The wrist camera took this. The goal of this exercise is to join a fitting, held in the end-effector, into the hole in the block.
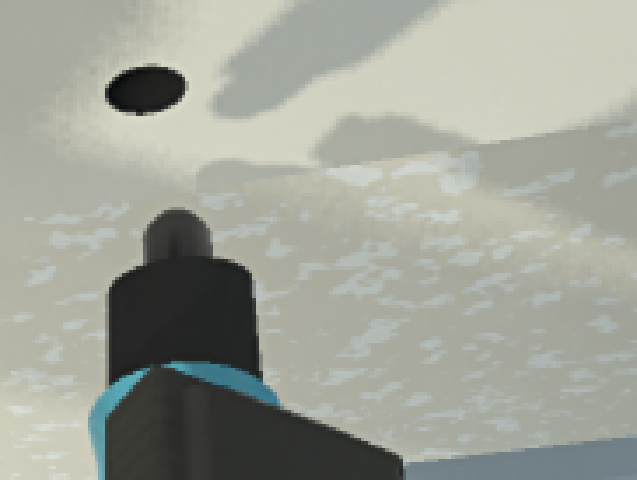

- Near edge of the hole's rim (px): (142, 65)
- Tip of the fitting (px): (176, 228)
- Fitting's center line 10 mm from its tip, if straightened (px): (189, 345)

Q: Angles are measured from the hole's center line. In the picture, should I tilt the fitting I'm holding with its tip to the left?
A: Yes

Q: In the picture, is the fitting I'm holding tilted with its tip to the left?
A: No
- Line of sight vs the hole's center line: 56°

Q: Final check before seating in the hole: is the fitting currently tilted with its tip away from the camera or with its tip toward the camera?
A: It is tilted with its tip 20° away from the camera.
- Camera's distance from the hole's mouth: 9.3 cm
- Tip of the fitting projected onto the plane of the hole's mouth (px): (167, 142)

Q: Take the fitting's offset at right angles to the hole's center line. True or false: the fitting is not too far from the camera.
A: False

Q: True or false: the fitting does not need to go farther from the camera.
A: True

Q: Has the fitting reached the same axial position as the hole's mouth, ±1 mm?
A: No
